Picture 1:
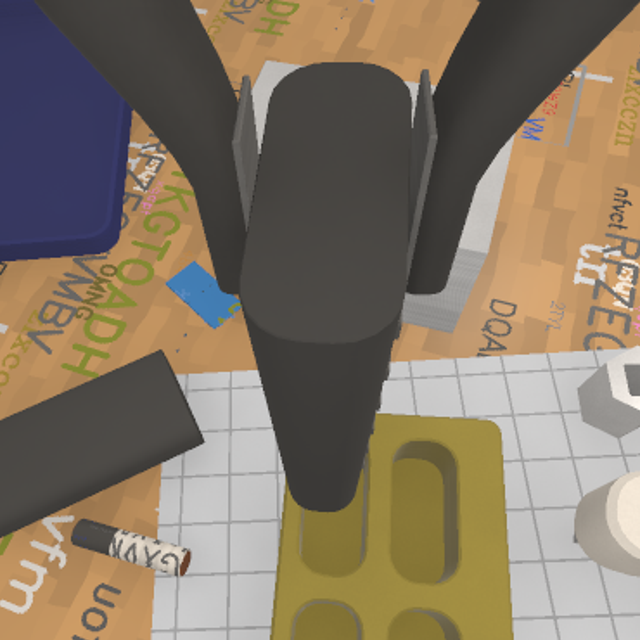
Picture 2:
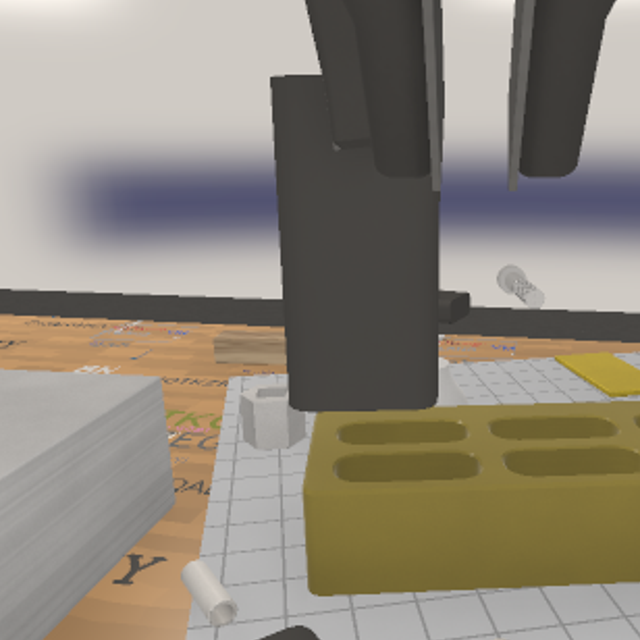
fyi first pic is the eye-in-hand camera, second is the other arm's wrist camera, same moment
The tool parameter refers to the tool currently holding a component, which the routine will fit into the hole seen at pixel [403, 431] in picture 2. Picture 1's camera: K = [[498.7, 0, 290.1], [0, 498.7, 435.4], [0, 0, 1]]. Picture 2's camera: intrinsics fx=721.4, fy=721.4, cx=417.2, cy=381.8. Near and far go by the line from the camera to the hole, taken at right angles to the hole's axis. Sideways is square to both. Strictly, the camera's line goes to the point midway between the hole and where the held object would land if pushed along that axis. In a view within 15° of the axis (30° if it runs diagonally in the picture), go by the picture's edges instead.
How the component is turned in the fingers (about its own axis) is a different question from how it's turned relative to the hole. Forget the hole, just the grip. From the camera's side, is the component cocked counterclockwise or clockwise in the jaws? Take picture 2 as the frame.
clockwise
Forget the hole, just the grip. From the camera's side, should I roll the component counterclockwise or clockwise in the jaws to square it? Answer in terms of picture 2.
counterclockwise
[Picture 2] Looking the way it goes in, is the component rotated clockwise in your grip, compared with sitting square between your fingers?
Yes
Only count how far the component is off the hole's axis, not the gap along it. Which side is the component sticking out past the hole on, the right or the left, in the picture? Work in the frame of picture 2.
left
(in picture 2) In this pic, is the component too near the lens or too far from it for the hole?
Too near
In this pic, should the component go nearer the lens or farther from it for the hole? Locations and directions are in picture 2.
Farther
